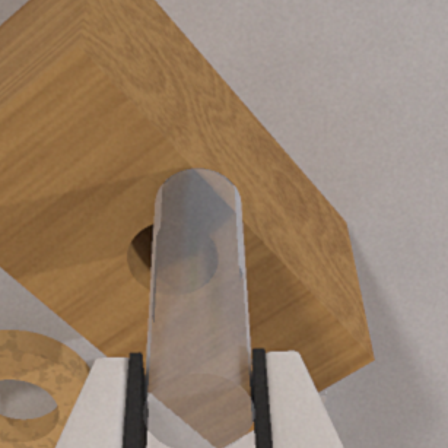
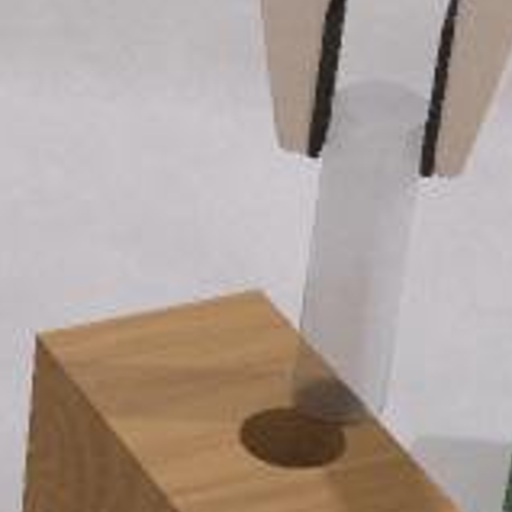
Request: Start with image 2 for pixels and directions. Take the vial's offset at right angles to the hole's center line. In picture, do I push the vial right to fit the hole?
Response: No
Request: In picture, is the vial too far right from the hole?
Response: Yes
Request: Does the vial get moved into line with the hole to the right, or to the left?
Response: left
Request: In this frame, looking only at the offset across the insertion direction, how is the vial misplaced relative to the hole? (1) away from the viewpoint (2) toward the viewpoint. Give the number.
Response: 1
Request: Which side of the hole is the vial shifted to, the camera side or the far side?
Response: The far side, 10 mm.
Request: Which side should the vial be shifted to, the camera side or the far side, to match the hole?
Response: The camera side, 10 mm.
